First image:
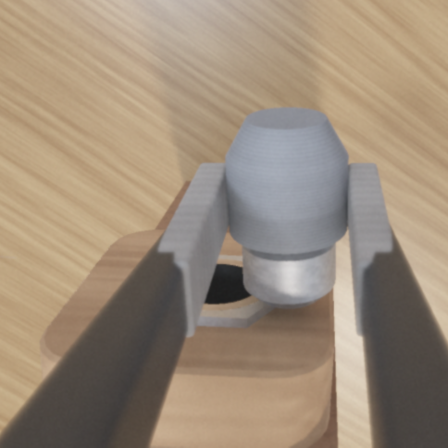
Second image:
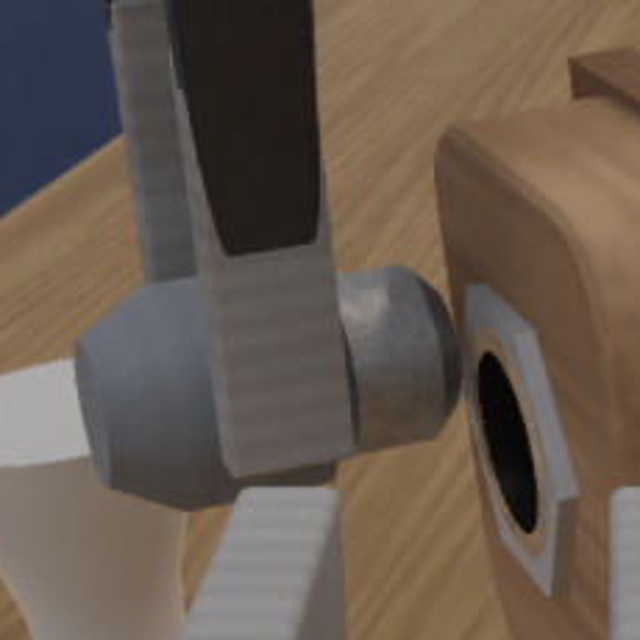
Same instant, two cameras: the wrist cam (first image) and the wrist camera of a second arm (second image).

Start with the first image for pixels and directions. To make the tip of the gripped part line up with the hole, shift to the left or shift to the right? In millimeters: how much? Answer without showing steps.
14.7 mm left
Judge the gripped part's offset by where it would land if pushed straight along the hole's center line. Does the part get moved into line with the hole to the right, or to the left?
left
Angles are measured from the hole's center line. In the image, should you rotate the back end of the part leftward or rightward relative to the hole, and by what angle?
Rightward, 4°
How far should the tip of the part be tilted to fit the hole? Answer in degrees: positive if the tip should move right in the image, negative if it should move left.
-4°
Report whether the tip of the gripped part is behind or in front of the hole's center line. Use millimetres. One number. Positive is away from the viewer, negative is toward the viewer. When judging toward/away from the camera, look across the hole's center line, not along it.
-6.6
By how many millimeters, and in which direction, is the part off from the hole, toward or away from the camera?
6.6 mm toward the camera
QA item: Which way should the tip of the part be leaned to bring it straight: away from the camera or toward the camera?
The tip should be leaned 3° toward the camera.
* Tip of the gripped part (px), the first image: (290,291)
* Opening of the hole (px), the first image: (216,282)
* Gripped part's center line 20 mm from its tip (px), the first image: (288,196)
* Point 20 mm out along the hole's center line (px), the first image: (217,189)
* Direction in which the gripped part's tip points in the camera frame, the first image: [0.00, 0.94, 0.35]
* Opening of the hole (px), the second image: (507,442)
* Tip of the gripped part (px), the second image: (440,347)
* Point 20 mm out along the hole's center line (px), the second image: (304,491)
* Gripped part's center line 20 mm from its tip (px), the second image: (246,384)
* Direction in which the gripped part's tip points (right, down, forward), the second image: [0.92, -0.20, 0.33]
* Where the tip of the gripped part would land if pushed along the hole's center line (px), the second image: (456,344)
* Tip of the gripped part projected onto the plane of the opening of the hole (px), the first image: (289,299)
